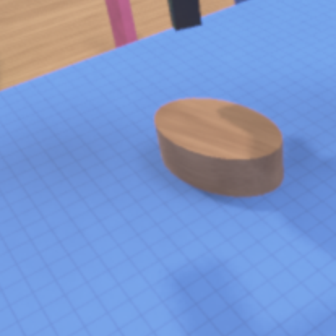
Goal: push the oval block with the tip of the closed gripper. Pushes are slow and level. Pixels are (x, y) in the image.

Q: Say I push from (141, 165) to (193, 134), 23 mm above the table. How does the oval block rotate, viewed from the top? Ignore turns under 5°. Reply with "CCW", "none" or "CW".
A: CW
